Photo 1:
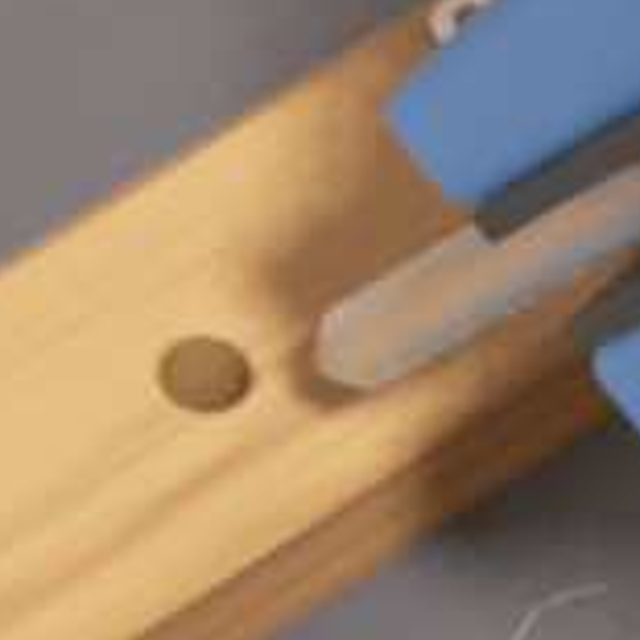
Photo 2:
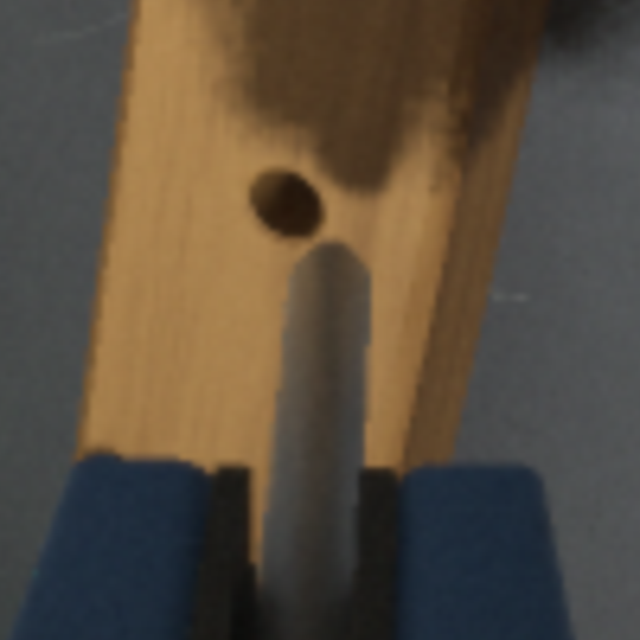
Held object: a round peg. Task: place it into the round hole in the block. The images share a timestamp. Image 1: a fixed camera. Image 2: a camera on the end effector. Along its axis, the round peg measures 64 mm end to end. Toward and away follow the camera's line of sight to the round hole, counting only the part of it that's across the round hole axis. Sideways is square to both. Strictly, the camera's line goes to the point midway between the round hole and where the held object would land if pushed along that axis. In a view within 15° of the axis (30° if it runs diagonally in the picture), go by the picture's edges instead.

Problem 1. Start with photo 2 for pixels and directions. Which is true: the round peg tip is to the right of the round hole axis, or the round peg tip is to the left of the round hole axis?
right
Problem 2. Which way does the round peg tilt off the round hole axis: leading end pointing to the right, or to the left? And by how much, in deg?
19° left
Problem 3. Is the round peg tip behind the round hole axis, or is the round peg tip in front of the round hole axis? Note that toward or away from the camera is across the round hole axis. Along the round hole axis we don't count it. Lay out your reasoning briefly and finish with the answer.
Photo 2: leading end at (332, 257), round hole at (283, 206)
Photo 1: leading end at (336, 357), round hole at (205, 370)
Let g be the gap along the axis, d the offset away from photo 2's camera, and s the offset to the right in photo 2
s ≈ 6.1 mm
In photo 2 it looks 0.4 mm out along the axis: 0.64 g + 0.76 d - 0.02 s = 0.4
In photo 1 it looks 3.0 mm out along the axis: 0.55 g - 0.33 d - 0.77 s = 3.0
Solving: g = 9.6 mm, d = -7.4 mm
Answer: in front
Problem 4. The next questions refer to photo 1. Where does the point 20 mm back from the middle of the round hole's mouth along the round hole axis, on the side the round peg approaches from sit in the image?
(241, 223)
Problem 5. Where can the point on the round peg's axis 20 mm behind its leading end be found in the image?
(462, 285)
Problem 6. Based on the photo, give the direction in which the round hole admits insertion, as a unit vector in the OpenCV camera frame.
[0.05, 0.46, 0.89]
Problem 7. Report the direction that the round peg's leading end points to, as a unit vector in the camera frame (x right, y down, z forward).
[-0.21, 0.16, 0.96]
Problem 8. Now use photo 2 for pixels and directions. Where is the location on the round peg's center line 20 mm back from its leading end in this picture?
(322, 392)
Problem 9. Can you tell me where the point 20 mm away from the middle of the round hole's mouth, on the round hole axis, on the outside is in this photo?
(172, 314)
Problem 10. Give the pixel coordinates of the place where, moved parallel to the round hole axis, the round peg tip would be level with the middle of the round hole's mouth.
(380, 205)
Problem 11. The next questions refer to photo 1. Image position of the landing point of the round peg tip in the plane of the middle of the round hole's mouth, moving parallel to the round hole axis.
(317, 424)
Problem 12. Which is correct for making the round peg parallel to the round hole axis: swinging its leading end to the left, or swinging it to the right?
right
